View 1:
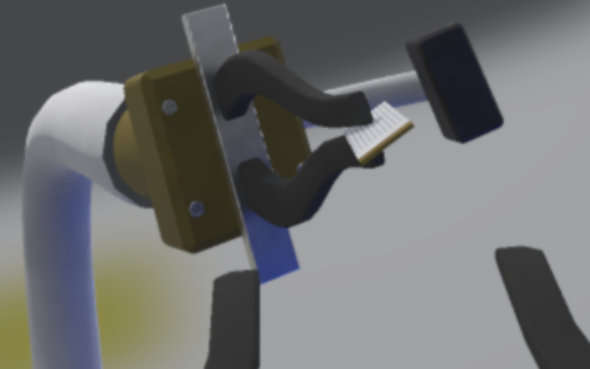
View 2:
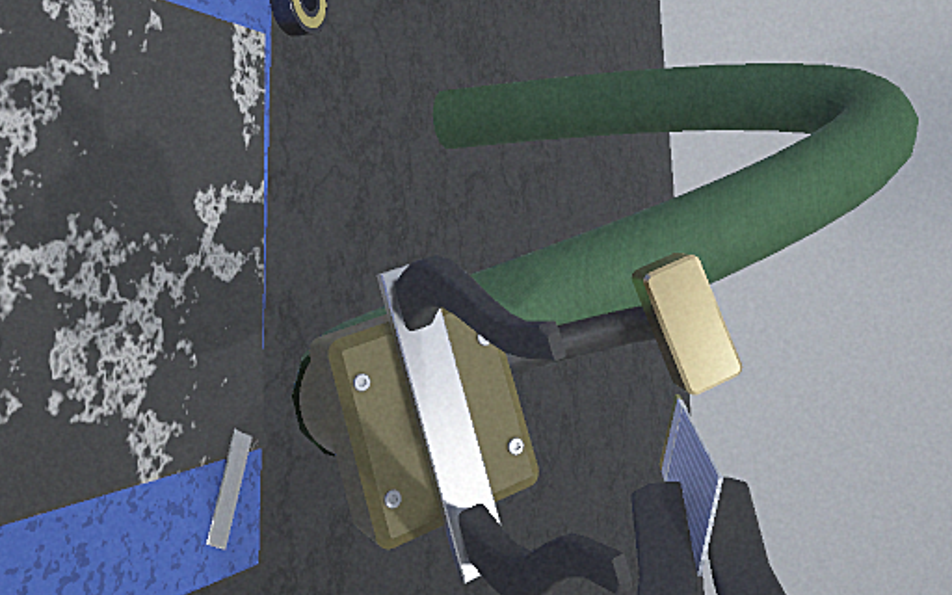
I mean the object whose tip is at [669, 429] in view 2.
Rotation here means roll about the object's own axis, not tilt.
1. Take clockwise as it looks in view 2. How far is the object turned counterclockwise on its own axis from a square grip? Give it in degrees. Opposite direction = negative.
-19

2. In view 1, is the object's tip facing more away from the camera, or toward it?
toward

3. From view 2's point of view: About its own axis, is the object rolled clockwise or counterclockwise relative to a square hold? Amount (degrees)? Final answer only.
clockwise, 19°
